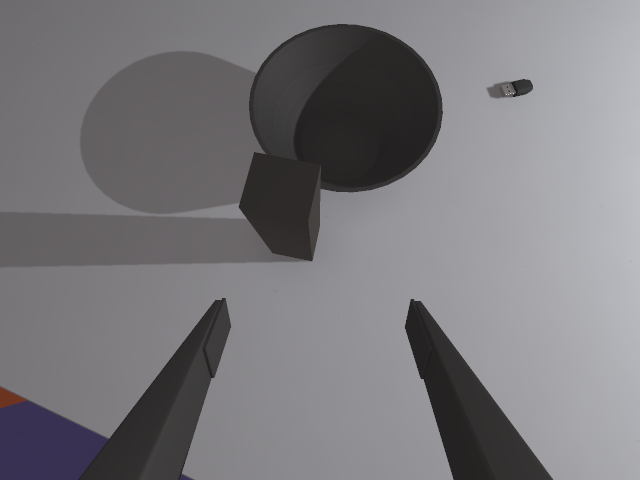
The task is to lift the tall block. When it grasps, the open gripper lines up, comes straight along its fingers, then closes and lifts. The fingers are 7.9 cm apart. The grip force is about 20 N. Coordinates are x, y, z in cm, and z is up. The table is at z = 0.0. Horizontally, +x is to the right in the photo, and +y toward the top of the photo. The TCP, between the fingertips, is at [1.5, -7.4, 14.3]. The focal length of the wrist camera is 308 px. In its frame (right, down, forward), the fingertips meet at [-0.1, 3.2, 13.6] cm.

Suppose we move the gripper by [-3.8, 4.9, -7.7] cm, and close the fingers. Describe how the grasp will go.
It slips out as the fingers close.
